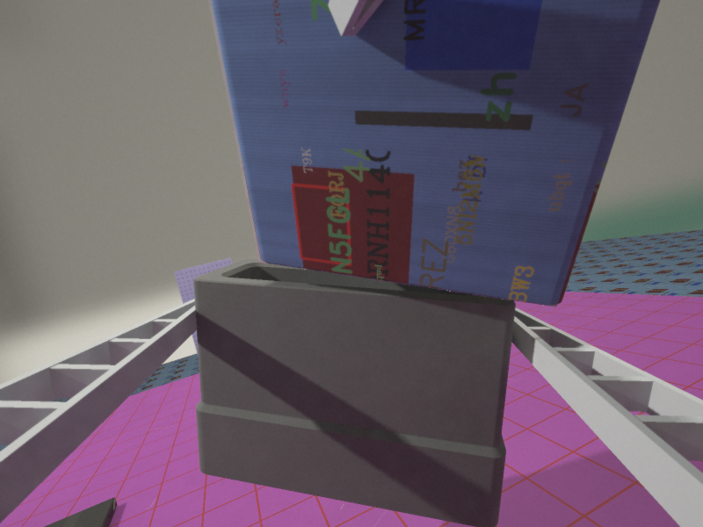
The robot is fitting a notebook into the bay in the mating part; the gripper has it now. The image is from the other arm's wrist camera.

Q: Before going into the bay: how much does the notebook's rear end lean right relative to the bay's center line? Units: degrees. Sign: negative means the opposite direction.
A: -1.8
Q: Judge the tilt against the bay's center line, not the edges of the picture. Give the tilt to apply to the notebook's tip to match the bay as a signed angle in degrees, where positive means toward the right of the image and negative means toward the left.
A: -1.8°
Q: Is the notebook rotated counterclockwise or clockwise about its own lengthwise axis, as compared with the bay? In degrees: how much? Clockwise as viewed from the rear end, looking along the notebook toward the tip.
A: 5.8 deg clockwise
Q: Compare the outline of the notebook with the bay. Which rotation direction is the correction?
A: Counterclockwise
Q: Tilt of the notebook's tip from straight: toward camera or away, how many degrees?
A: Away, 20.9°
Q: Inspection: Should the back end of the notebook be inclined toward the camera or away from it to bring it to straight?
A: The back end should be inclined 20.9° away from the camera.
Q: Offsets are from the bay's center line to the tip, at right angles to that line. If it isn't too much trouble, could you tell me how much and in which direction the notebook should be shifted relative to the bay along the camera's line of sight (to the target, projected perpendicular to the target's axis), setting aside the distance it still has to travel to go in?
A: 12.4 mm away from the camera
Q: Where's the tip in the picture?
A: (401, 263)
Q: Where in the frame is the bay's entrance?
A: (352, 276)
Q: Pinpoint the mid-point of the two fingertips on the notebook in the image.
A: (421, 18)
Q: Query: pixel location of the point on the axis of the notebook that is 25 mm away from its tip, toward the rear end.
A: (405, 164)
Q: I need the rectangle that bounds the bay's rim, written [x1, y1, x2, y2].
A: [220, 262, 487, 295]
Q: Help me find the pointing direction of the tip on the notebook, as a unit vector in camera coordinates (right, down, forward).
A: [0.04, 0.85, 0.53]
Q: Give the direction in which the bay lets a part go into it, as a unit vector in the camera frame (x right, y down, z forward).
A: [-0.02, 0.98, 0.20]
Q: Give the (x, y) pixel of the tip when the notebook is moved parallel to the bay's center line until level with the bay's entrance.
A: (399, 289)
